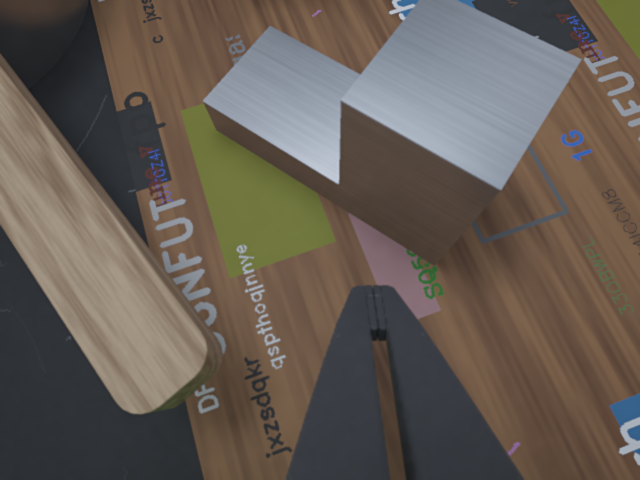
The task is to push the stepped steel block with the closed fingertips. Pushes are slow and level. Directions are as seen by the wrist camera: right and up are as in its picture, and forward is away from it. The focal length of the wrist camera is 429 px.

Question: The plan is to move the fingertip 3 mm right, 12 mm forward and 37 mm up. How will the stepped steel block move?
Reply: It slides along with almost no turn.
